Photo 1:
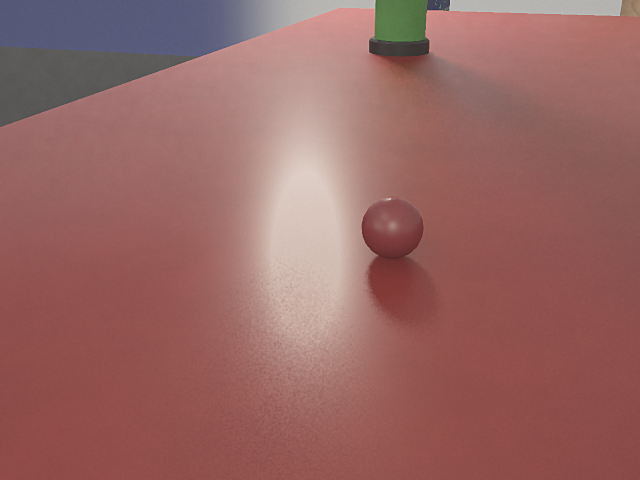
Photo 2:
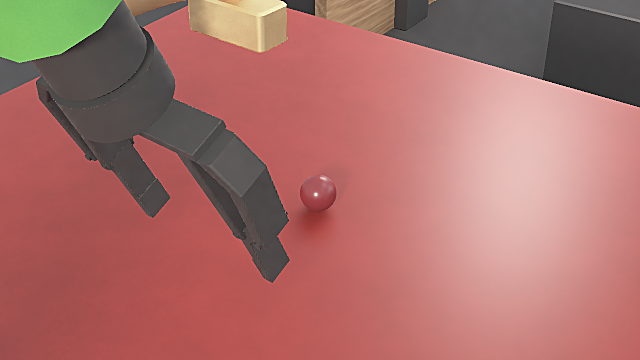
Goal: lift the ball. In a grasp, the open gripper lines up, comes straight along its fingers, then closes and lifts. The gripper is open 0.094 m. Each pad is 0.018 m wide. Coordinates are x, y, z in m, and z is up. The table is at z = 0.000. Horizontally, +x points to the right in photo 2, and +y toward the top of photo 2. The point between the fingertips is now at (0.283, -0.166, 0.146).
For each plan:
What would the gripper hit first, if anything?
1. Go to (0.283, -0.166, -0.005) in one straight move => The table
